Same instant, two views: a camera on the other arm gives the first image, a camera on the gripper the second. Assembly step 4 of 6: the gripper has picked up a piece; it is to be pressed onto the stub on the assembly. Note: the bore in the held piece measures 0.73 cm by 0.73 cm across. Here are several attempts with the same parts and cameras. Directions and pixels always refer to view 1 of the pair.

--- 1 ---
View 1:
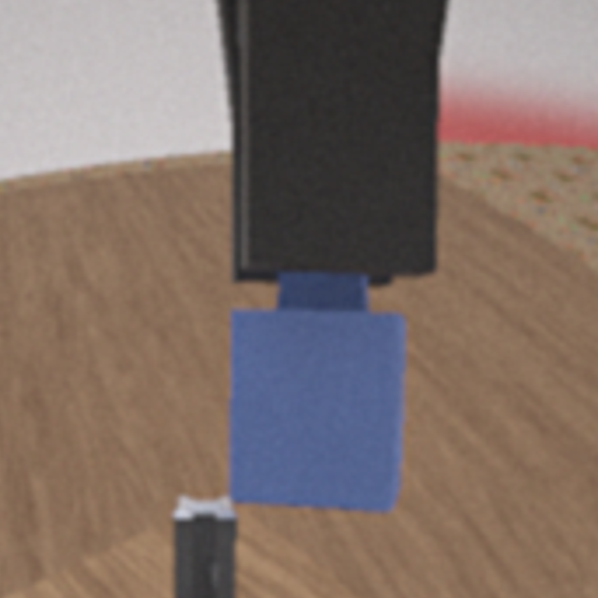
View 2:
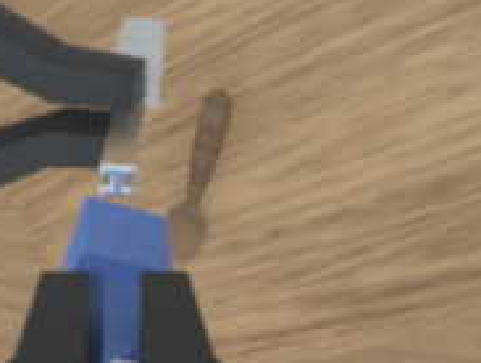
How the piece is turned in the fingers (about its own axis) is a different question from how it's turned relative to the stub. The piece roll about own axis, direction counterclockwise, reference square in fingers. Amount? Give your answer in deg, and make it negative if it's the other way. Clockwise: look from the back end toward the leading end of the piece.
-17
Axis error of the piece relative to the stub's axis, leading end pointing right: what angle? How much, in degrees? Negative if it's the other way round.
+1
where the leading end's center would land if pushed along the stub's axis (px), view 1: x=319, y=504

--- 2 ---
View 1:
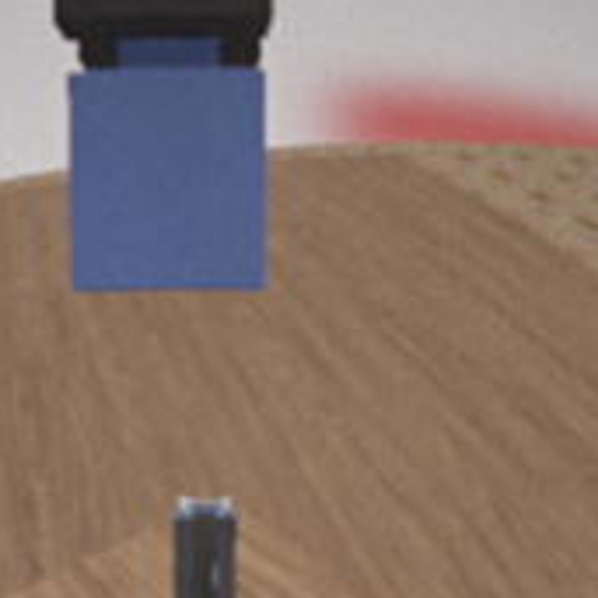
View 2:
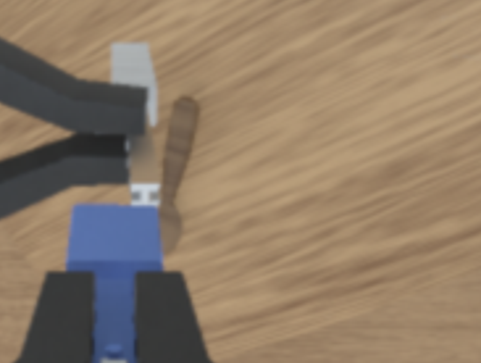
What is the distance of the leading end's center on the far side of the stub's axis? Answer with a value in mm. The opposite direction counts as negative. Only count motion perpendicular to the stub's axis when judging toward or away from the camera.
-8
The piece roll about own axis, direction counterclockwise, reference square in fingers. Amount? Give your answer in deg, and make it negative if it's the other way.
0
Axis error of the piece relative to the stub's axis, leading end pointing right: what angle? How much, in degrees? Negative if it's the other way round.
0
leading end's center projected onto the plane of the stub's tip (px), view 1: x=171, y=522

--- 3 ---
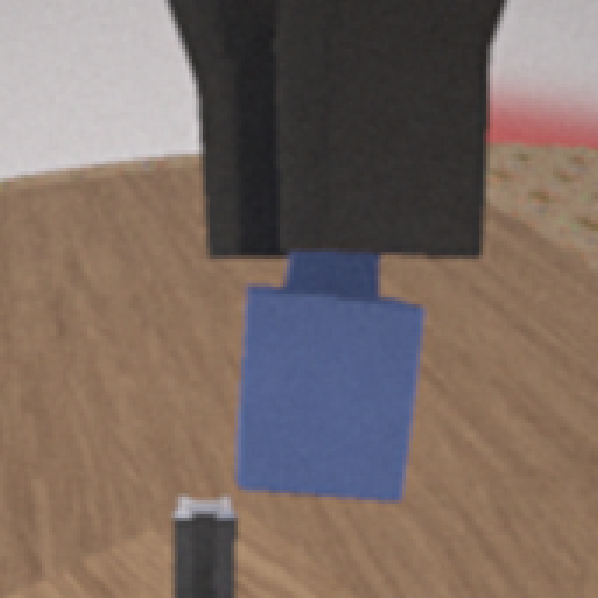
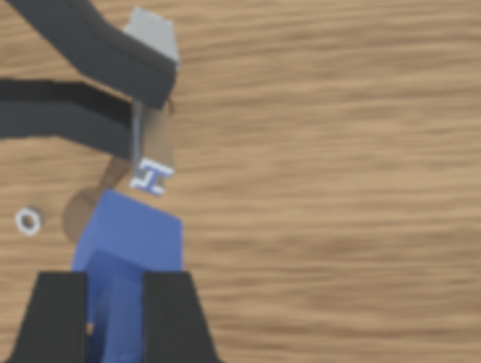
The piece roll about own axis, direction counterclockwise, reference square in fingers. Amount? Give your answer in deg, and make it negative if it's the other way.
-24
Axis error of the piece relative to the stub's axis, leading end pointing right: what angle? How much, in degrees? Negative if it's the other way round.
-3
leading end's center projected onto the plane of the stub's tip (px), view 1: x=312, y=504
